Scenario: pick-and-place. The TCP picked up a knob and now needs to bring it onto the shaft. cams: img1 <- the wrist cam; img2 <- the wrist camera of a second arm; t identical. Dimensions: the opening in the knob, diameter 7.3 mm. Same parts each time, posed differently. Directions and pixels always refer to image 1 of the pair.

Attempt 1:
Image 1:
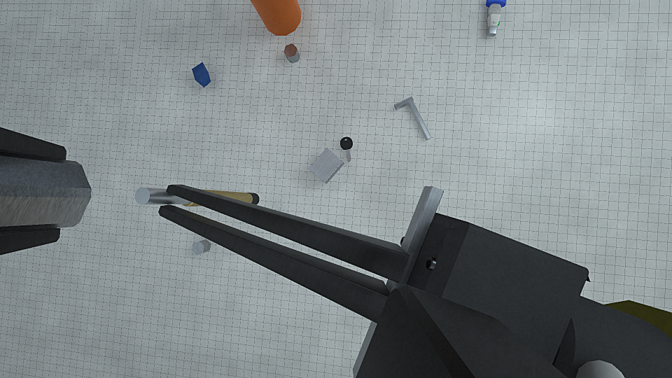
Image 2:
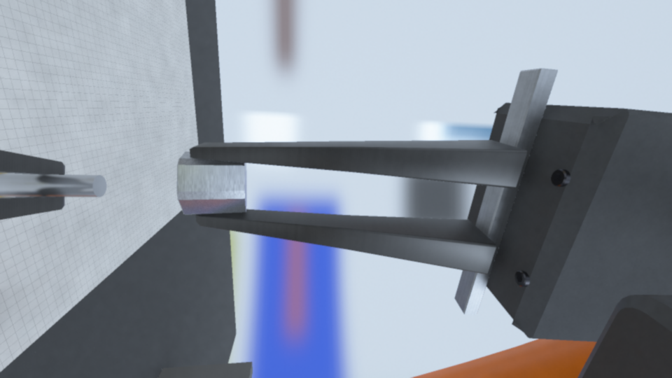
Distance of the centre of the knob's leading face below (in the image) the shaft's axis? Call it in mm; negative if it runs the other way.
0.2
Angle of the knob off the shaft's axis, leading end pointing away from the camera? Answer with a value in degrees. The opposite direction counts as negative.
-3.5
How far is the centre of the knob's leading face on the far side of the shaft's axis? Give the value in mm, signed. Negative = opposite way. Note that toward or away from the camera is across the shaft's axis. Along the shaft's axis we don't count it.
3.5
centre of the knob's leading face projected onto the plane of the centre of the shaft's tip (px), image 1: [134, 196]
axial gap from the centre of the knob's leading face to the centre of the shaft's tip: 23.3 mm

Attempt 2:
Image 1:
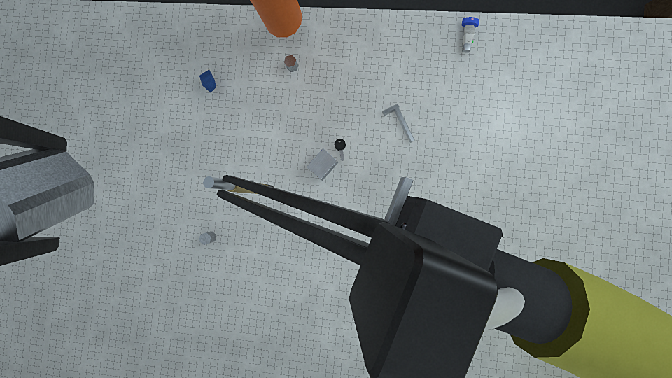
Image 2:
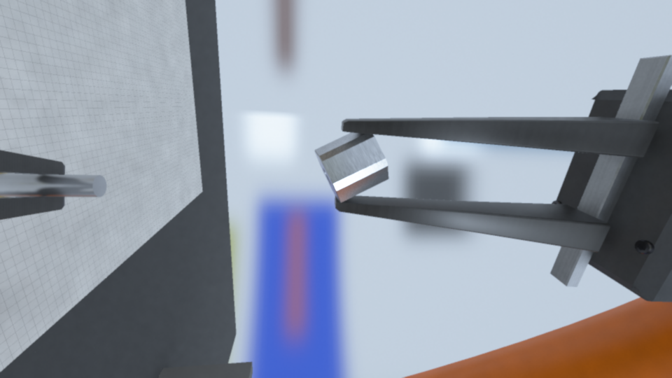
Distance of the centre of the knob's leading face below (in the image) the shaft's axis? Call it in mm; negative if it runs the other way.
4.5
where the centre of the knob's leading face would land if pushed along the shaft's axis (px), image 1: [207, 190]
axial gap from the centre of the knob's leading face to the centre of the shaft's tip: 72.6 mm

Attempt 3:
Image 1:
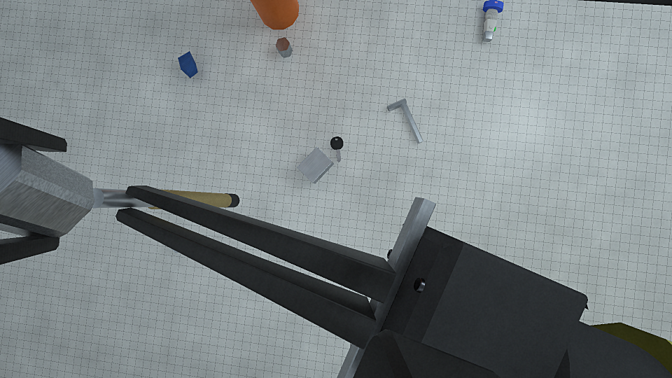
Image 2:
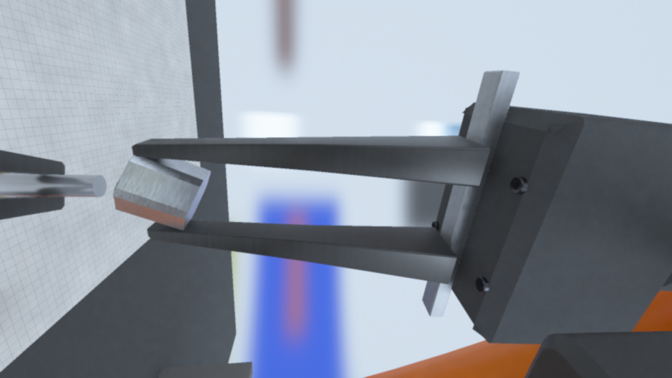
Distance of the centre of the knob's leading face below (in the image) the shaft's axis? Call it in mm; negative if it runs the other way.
2.8
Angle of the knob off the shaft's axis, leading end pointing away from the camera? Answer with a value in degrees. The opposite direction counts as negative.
2.1
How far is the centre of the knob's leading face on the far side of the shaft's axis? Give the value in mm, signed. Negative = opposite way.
0.7
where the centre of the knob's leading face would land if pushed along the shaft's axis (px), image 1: [93, 206]
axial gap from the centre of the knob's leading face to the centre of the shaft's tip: 9.2 mm

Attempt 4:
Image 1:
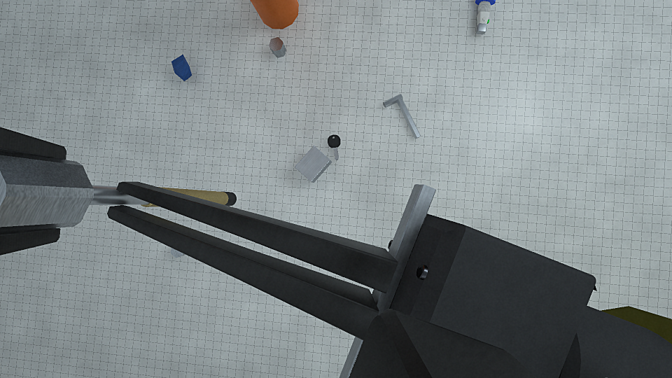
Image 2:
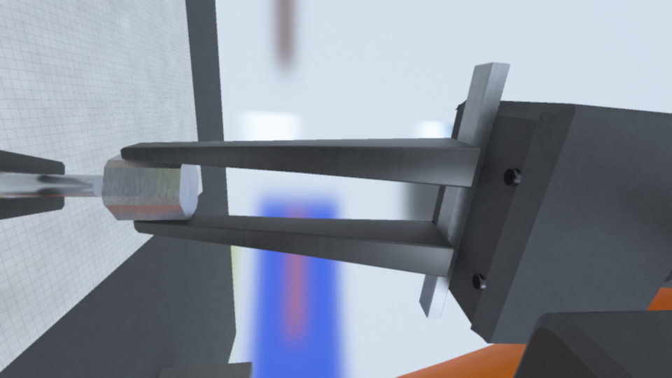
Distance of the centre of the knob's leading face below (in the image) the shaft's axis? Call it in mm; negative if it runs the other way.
0.0
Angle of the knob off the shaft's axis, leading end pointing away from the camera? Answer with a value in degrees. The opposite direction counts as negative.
0.0
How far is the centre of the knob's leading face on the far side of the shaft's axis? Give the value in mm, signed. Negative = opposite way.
0.0
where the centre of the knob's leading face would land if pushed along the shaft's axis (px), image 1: [84, 194]
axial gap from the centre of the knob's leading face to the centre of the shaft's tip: 5.8 mm
